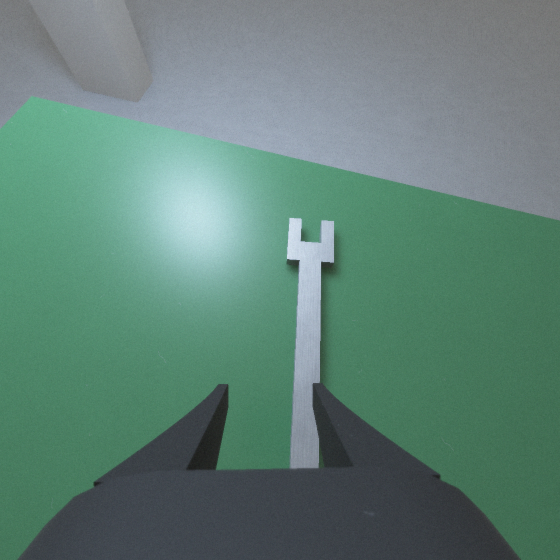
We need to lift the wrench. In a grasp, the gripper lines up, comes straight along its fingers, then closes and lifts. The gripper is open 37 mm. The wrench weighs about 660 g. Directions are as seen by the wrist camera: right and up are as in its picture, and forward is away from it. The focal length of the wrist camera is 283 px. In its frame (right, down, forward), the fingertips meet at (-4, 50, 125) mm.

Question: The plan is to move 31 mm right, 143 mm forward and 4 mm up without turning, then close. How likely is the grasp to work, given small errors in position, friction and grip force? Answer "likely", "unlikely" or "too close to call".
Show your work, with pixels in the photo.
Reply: Open fingertips: (288, 328) and (327, 328)
Their height above the table: 6 mm
Way in: clear.
The fingers overlap it by 11 mm from their tips.
Width at the pads: 22 mm
Once gripped, the pads press on it about 5° from head-on.
Weight: about 660 g
Center of mass: (307, 328)
The pads can hold that.
Answer: likely

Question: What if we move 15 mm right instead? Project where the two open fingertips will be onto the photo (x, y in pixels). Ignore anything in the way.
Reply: (262, 394) and (346, 393)

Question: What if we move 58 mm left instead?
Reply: (95, 394) and (180, 393)
